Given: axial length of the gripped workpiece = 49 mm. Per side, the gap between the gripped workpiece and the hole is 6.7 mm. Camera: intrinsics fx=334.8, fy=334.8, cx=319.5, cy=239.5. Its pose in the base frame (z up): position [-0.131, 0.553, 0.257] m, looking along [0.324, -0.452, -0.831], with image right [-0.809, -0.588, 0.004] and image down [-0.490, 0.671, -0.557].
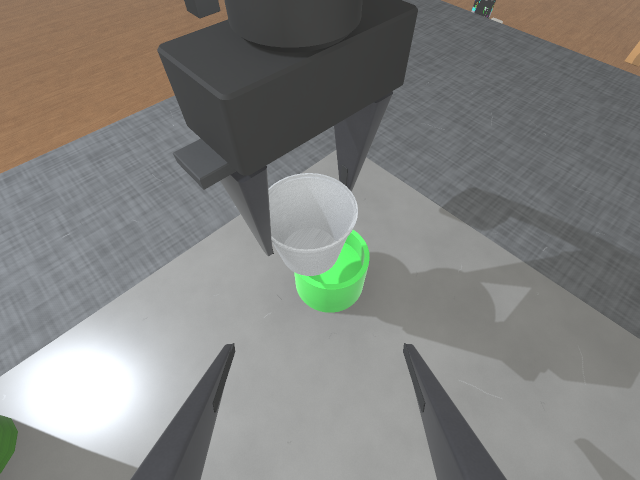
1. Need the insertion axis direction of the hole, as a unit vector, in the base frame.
[0.00, 0.00, -1.00]
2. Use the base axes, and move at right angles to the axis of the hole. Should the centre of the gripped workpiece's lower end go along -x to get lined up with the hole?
Yes
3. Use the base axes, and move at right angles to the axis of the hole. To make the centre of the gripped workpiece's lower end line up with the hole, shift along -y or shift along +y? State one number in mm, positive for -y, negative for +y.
+21.4
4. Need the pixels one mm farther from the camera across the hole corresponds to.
1.0
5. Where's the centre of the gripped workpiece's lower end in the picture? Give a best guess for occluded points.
(310, 250)
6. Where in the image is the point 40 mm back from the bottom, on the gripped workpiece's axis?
(308, 217)
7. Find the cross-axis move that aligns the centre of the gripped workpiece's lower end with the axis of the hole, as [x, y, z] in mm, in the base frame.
[-5.0, -21.4, 0.0]
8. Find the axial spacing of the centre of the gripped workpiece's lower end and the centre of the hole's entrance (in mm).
28.3 mm
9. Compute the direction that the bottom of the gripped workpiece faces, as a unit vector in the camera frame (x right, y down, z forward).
[0.01, 0.56, 0.83]
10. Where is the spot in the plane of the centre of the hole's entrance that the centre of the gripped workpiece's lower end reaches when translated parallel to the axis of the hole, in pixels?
(310, 268)
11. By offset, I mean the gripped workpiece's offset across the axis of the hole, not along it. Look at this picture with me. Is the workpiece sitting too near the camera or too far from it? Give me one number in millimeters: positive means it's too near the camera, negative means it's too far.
+14.6 mm
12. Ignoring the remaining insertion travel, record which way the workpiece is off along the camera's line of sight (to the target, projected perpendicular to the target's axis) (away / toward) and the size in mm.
Toward, 14.6 mm
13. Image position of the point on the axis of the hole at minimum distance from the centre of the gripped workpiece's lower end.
(332, 234)
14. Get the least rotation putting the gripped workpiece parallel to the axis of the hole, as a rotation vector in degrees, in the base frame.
[0, -1, 0]
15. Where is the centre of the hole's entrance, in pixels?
(330, 253)
